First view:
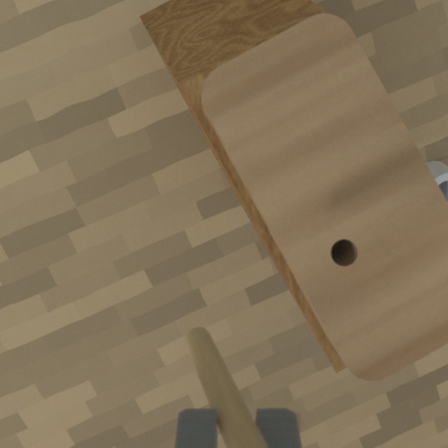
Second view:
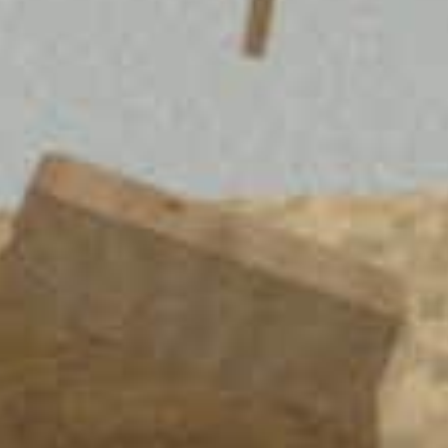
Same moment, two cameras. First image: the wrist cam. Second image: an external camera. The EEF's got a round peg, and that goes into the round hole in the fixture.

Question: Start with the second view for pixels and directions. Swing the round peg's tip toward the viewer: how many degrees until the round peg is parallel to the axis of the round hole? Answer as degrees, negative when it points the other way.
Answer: +6

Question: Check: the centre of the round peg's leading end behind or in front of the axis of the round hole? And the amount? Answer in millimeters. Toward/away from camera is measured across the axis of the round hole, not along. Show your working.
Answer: The second view: tip at x=252, y=54, round hole at x=173, y=206
The first view: tip at x=198, y=340, round hole at x=344, y=252
Let g be the gap along the axis, d the offset away from the second view's camera, and s the offset to the right in the second view
s ≈ 4.3 mm
In the second view it looks 32.8 mm out along the axis: 0.98 g + 0.22 d = 32.8
In the first view it looks 26.5 mm across the axis (down is positive): 0.91 d - 0.42 s = 26.5
Solving: g = 26.5 mm, d = 31.1 mm
Final answer: Behind, 31.1 mm

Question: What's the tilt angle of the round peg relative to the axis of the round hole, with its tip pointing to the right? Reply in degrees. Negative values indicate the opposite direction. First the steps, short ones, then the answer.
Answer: Tip at x=252, y=54
10 mm back along its center line: x=261, y=5
If it were straight, that would be at x=270, y=6
The difference has a component of 8.6 px to the left
At about 5.18 px/mm, that's 8.6 / 5.18 = 1.7 mm
Its tail end leans asin(1.7 / 10) = 10° that way, so its tip points to the right
Final answer: +10

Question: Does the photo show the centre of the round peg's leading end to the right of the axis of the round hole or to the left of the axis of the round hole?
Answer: Right
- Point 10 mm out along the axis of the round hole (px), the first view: x=354, y=261
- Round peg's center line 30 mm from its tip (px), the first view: x=237, y=427
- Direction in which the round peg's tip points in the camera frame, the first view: [-0.18, -0.05, 0.98]
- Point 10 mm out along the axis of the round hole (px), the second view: x=191, y=156
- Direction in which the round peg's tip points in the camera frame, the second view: [-0.17, 0.94, 0.30]
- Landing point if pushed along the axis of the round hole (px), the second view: x=207, y=180
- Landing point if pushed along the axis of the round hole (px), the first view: x=198, y=304

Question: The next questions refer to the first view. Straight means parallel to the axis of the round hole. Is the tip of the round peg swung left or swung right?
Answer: It's swung left.

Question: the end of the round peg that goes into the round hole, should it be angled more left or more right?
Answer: right
